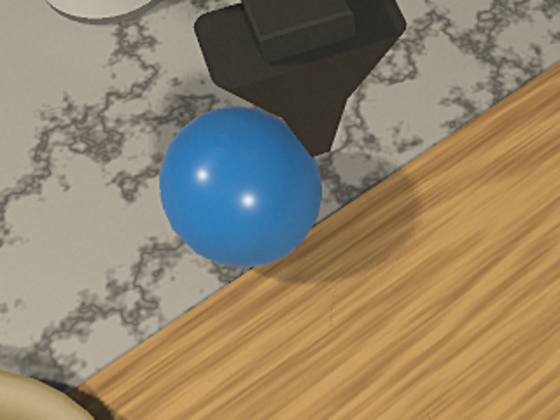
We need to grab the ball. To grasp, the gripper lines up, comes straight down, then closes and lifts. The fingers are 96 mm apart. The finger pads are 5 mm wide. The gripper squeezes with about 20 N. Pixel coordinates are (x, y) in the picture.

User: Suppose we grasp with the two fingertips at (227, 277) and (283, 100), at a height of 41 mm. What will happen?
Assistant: It's held firmly, and lifts cleanly.
